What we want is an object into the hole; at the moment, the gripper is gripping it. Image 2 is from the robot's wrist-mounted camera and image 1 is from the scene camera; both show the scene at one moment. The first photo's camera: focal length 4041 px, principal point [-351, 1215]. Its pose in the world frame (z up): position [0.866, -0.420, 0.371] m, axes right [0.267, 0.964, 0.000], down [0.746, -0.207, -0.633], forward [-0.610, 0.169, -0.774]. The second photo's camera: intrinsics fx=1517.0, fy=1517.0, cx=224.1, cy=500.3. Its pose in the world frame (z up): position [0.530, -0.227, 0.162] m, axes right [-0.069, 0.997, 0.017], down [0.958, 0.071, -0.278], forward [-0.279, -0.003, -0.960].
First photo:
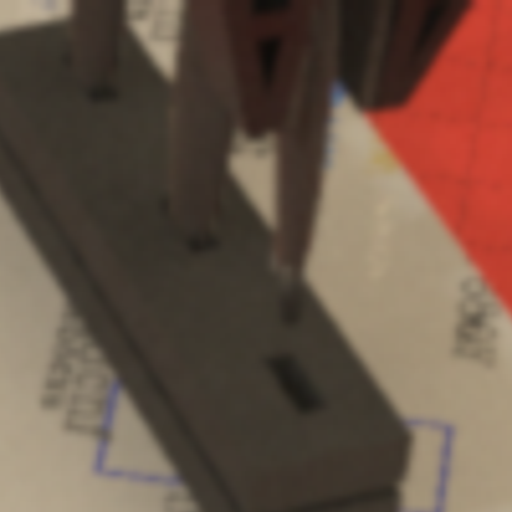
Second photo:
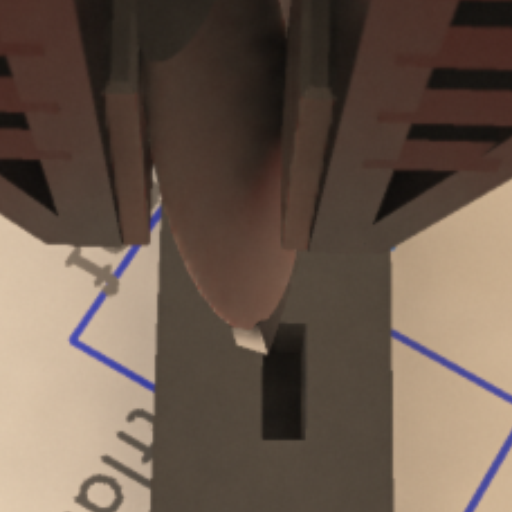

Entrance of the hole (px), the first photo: [295, 383]
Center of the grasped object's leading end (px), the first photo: [286, 305]
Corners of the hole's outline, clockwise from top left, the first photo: [262, 359], [292, 352], [329, 407], [299, 414]
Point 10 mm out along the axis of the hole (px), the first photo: [305, 323]
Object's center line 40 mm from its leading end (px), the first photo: [306, 80]
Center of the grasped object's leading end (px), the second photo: [274, 305]
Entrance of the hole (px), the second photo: [284, 380]
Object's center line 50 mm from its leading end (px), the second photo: [212, 65]
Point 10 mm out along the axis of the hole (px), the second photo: [290, 341]
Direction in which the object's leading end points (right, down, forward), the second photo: [0.10, 0.15, 0.98]
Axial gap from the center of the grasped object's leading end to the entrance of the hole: 1.09 cm
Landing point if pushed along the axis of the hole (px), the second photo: [269, 350]
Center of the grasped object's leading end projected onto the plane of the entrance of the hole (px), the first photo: [276, 371]

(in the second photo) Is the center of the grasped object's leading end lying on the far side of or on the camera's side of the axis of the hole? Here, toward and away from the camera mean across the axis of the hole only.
Far side

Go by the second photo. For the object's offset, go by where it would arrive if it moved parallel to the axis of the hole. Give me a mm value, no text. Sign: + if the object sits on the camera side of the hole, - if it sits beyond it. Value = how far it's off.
-2.9

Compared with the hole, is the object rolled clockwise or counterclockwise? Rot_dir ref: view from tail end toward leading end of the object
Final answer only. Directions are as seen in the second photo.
Clockwise

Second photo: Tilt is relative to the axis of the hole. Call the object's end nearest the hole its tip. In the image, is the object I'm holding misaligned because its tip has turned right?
Yes

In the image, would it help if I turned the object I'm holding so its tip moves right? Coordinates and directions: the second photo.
No

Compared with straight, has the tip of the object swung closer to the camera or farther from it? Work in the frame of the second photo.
farther

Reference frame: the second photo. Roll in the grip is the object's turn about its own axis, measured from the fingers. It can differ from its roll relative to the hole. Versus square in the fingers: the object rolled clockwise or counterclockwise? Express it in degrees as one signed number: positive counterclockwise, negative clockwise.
-18

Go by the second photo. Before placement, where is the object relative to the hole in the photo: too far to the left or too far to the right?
It's too far to the left.

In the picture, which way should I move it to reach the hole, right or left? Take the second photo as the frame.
right

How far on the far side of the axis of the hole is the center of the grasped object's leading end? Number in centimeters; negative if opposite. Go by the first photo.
0.20

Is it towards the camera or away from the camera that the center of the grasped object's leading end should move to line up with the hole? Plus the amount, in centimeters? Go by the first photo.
Towards, 0.20 cm

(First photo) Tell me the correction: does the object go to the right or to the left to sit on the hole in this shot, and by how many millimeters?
To the right, 2.8 millimeters

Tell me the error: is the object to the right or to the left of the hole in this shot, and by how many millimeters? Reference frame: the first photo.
To the left, 2.8 millimeters
